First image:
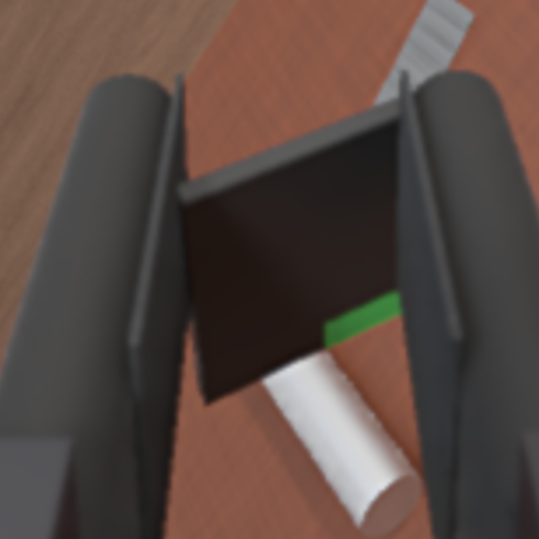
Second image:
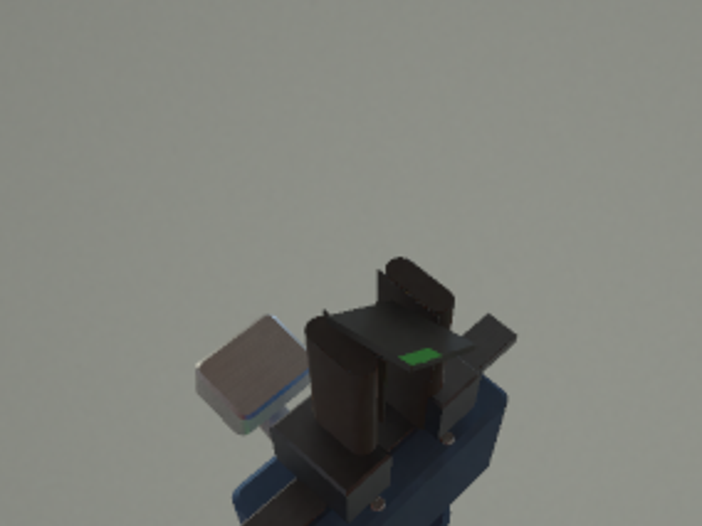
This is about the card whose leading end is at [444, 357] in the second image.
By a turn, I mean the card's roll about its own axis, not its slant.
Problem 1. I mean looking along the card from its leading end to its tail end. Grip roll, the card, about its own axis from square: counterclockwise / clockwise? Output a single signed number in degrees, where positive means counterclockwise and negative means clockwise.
-25
